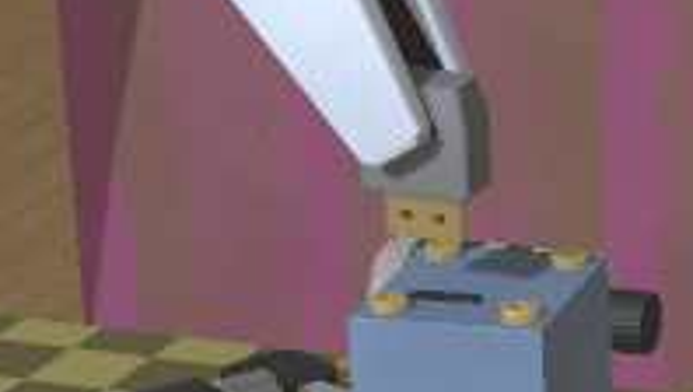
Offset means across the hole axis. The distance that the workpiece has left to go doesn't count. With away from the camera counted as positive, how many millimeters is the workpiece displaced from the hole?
-3 mm

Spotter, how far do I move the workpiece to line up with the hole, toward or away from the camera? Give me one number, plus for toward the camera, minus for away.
-3 mm

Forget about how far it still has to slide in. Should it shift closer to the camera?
No

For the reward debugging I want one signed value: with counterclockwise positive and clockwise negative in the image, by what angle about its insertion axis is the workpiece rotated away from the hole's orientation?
-9°

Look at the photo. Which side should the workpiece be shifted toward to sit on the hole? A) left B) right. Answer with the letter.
B

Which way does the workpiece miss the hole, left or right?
left
